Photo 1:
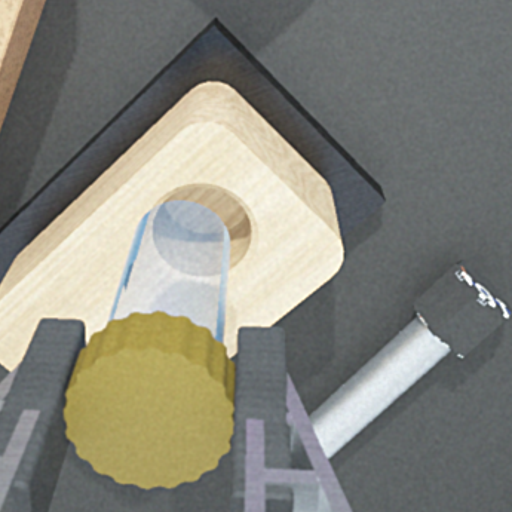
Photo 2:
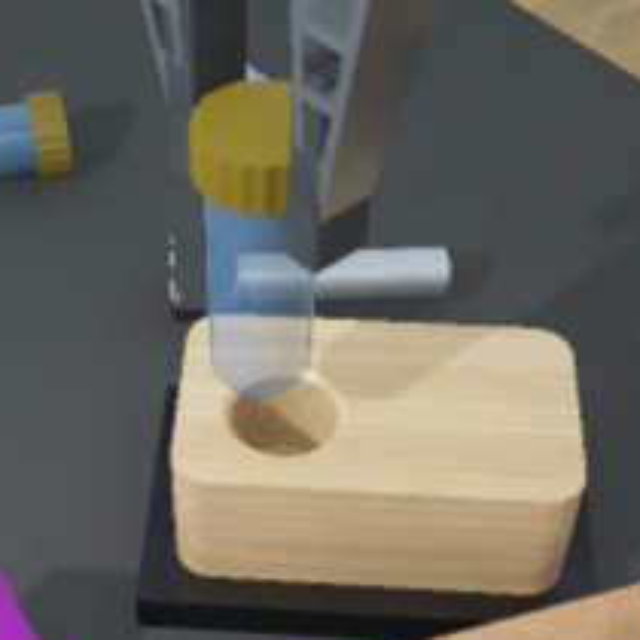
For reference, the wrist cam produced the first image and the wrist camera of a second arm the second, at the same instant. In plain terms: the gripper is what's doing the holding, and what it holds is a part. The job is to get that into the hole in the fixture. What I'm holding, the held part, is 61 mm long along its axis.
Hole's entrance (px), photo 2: (284, 410)
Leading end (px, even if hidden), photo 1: (181, 243)
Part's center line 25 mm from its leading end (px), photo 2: (261, 273)
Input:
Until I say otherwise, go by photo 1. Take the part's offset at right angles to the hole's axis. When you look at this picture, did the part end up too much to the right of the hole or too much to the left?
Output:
left
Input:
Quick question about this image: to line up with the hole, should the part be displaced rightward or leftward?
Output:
It should be displaced rightward.
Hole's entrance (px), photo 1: (201, 236)
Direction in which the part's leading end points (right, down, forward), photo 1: [0.04, -0.40, 0.92]
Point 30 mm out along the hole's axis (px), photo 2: (287, 313)
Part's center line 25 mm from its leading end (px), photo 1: (171, 301)
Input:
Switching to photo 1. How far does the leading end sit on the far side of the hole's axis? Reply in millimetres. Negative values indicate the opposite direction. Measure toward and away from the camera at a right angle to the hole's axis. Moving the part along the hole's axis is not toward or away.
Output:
-9.5
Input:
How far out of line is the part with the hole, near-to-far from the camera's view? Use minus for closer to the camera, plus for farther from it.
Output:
-9.5 mm
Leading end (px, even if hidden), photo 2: (260, 362)
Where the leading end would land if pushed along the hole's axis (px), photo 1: (190, 198)
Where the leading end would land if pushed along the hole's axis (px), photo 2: (259, 438)
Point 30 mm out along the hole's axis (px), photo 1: (193, 297)
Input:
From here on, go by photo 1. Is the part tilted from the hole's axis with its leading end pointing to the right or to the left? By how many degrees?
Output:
0°
